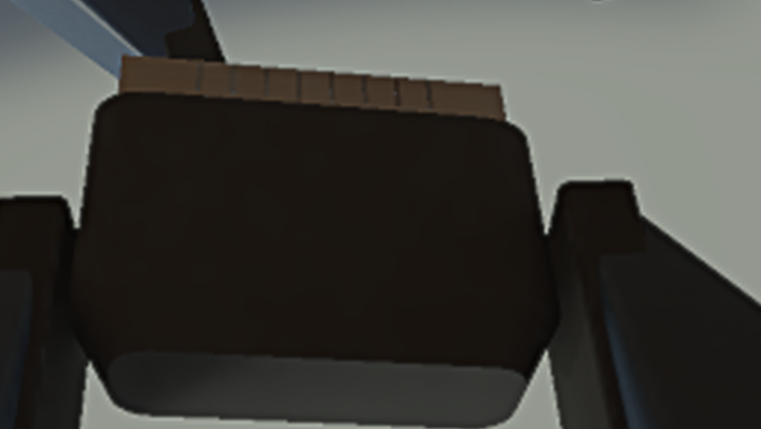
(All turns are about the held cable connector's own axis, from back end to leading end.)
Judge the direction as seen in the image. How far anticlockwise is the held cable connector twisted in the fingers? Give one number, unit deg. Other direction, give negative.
-8.1
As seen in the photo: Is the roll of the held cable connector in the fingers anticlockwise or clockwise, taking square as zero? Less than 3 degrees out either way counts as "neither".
Clockwise
